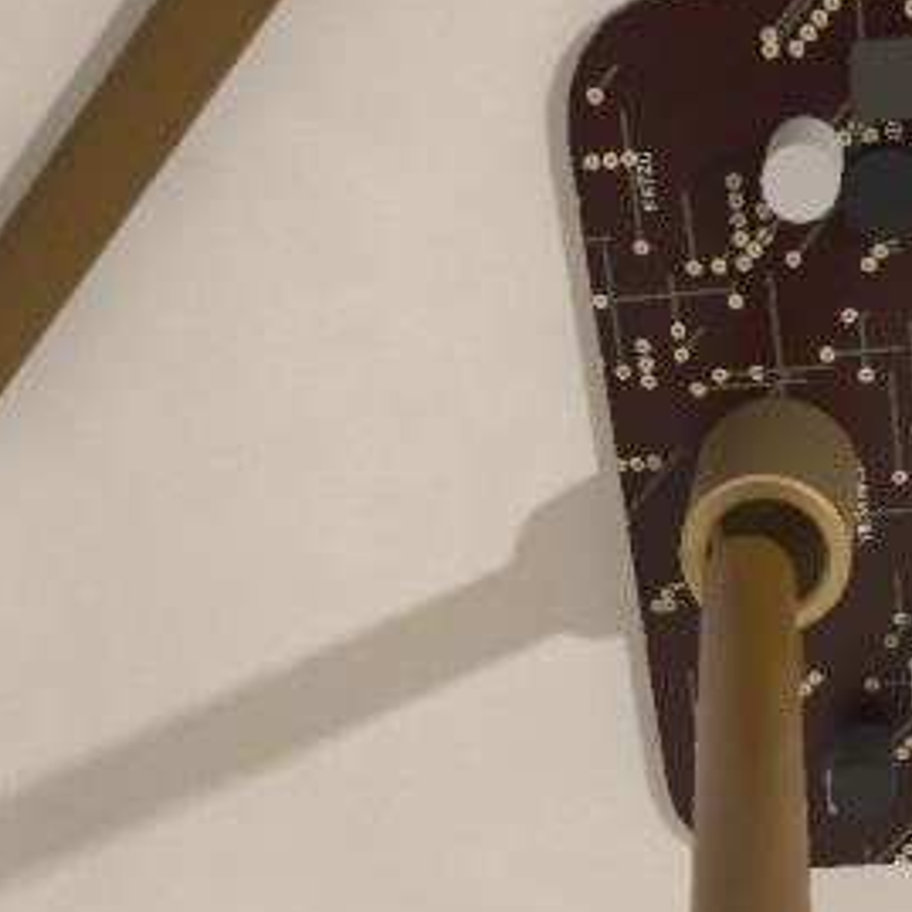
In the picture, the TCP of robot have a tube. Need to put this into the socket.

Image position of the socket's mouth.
[765, 558]
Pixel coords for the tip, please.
[748, 580]
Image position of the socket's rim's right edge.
[825, 568]
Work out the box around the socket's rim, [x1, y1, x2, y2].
[704, 500, 825, 614]
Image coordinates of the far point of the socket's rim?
[755, 613]
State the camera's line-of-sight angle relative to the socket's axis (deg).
25°
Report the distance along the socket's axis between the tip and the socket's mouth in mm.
2 mm
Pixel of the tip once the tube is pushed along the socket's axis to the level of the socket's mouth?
[750, 570]
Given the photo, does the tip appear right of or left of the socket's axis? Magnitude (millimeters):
Left, 1 mm
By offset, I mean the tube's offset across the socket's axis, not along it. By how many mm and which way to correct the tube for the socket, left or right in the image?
1 mm right
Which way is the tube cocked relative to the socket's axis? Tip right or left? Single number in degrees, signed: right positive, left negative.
-3
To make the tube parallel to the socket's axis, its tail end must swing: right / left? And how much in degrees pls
Left, 3°
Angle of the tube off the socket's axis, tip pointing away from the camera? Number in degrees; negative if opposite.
7
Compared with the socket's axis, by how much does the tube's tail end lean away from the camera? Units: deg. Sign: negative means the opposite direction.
-7
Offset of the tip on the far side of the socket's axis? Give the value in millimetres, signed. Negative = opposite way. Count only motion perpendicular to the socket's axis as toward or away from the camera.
1
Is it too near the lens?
No
